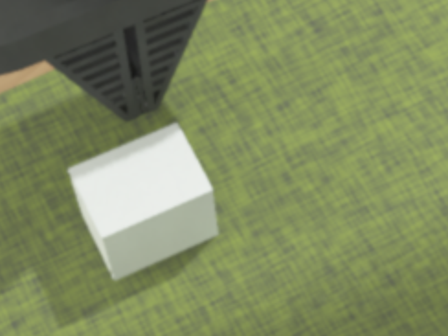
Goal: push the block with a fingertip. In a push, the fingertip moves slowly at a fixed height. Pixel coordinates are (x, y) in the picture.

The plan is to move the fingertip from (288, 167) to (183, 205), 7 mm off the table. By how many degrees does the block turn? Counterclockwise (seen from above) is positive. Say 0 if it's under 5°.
0
